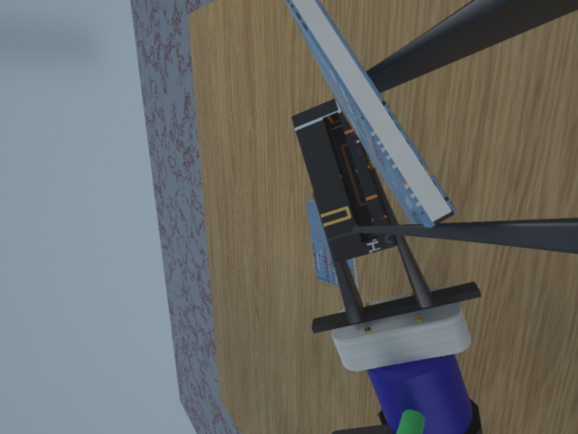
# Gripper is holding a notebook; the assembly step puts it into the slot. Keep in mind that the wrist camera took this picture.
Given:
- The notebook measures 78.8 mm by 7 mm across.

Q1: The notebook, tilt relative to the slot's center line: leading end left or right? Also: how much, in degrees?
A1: Left, 1°

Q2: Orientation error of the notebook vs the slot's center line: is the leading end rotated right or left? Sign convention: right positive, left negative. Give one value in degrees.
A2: -1

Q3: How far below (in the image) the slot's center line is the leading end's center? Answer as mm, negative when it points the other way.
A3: -6

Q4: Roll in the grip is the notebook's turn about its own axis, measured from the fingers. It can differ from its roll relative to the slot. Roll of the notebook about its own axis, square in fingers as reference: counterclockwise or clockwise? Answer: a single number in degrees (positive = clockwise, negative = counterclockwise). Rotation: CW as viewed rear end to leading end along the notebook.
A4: -27

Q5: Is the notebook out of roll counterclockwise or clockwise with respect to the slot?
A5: Counterclockwise

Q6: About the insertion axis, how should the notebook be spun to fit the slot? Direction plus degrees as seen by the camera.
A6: CW 13°

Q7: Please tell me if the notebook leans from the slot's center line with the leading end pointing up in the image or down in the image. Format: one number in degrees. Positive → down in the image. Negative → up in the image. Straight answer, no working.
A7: -1
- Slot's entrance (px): [349, 176]
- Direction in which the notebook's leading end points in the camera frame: [0.30, 0.04, 0.95]
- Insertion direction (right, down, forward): [0.32, 0.05, 0.95]

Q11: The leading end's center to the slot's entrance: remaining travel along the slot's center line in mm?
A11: Unclear when looking along the axis: probably 0 to 12 mm. A side view would help.
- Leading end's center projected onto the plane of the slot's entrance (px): [381, 164]
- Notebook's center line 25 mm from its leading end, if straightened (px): [377, 153]
